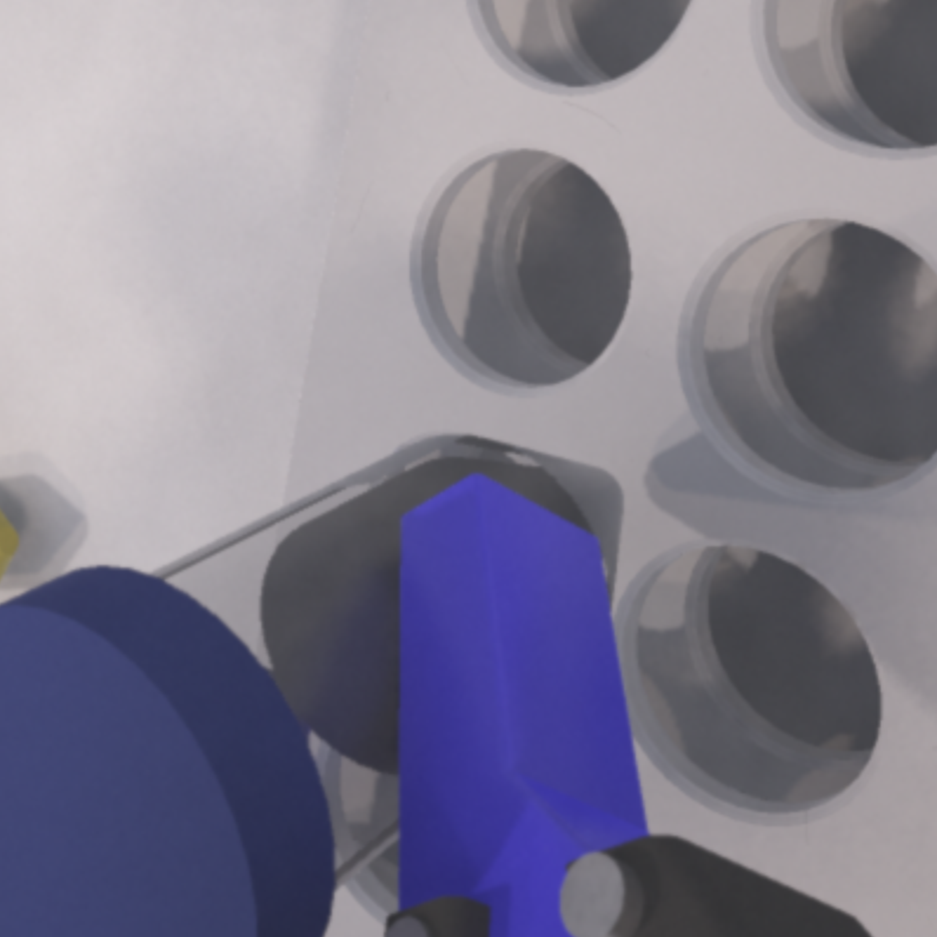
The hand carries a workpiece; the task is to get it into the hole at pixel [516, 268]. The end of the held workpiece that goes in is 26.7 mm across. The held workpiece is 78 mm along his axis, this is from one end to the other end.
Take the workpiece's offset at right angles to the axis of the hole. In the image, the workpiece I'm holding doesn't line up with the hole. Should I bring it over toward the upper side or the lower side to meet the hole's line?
upper
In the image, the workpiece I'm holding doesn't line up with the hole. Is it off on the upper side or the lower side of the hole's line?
lower
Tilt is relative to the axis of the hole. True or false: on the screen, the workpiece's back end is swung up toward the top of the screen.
False
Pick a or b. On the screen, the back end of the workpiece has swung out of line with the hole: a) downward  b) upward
a
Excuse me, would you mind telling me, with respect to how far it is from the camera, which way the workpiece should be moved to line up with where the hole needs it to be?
Farther from the camera
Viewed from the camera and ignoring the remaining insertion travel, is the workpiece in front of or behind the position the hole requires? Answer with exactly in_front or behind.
in_front
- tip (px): (595,496)
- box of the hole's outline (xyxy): [416, 148, 626, 388]
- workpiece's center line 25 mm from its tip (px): (473,574)
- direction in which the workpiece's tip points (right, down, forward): [0.64, -0.17, 0.75]
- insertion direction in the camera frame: [0.67, -0.03, 0.74]
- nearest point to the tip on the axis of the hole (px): (485,271)
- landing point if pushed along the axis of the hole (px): (623,486)
